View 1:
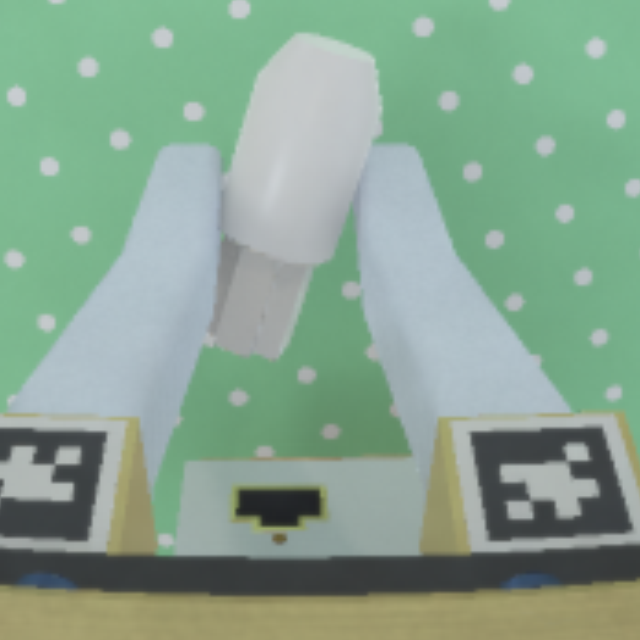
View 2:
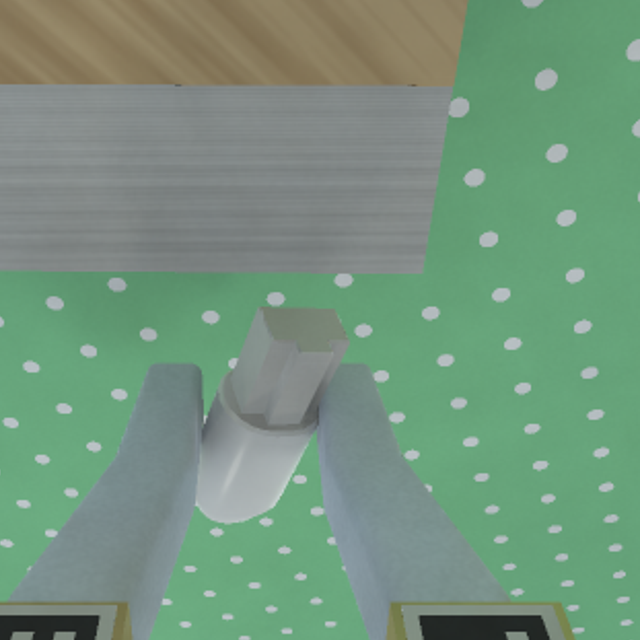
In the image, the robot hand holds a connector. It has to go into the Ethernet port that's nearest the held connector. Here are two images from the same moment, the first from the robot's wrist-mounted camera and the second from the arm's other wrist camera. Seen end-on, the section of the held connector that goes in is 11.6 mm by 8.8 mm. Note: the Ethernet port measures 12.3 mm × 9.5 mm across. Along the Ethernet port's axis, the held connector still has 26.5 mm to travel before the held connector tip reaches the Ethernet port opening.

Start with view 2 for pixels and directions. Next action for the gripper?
Swing the connector's rear end 17 degrees to the right, pivoting on its tip. Twist it 17 degrees anticlockwise, as seen from its rear end. Shift the connector 4.6 mm to the left and 2.5 mm nearer to the camera. Then guide it straight in.
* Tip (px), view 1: (242, 337)
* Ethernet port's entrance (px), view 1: (278, 502)
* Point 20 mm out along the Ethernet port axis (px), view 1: (277, 386)
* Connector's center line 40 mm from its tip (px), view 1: (330, 58)
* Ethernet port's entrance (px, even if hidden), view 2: (271, 157)
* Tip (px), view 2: (305, 323)
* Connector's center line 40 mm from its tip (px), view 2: (228, 495)
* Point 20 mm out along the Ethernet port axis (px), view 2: (270, 297)
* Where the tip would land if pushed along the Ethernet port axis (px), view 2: (312, 146)
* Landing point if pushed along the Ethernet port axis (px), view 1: (247, 493)

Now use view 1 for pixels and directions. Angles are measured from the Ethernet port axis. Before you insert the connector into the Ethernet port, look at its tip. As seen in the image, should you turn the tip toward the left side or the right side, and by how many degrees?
The right side, 17 degrees

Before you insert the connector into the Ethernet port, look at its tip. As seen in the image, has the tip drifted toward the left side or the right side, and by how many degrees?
The left side, 17 degrees
